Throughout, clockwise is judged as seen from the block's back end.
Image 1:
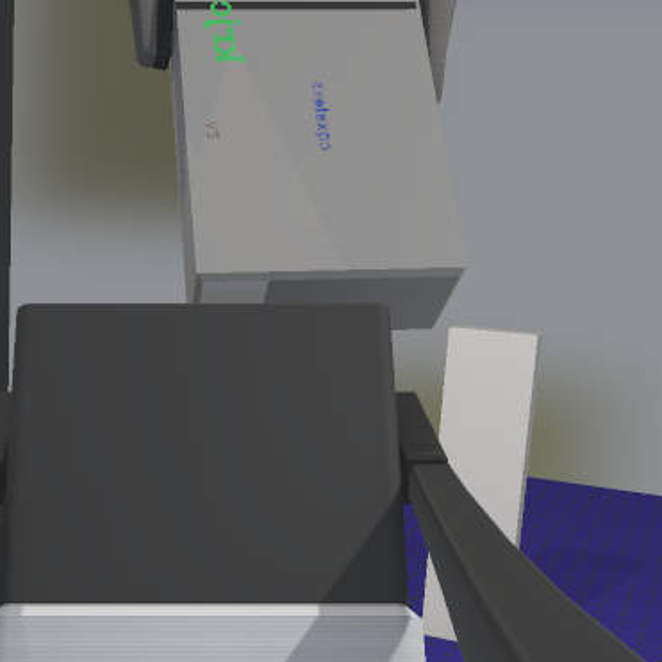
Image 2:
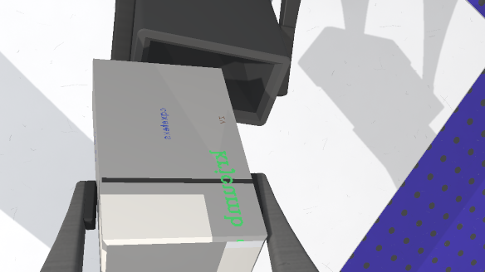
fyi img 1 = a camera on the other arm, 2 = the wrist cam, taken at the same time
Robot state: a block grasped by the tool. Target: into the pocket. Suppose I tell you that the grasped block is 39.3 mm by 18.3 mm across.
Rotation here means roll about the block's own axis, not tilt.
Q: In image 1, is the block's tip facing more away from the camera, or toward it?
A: Toward
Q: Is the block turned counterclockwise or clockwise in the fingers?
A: Clockwise
